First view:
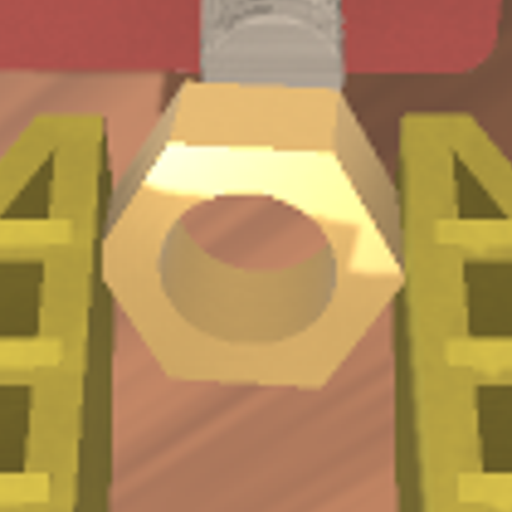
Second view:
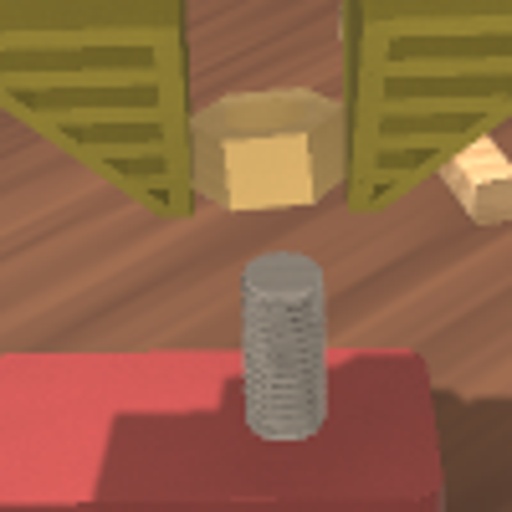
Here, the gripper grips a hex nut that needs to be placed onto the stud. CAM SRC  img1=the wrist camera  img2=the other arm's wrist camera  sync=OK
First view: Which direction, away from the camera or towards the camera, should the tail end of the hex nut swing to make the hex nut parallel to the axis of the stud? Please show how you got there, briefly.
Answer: If it were straight, the hex nut would be seen about 40° from end-on
It's seen about 29° from end-on
Its tail end leans 40 - 29 = 11° towards the camera, so its leading end points away from the camera
=> Away
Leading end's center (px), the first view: (259, 199)
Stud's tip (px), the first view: (272, 78)
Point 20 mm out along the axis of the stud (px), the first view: (275, 278)
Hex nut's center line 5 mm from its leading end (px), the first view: (252, 240)
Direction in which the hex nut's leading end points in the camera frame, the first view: [0.08, -0.53, 0.85]
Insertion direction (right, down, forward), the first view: [0.00, -0.68, 0.74]
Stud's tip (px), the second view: (282, 273)
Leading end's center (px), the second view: (272, 182)
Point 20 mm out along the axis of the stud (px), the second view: (279, 128)
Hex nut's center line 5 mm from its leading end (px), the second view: (267, 142)
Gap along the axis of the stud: 12.7 mm
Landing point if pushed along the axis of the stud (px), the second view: (274, 273)
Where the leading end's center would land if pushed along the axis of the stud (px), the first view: (258, 78)
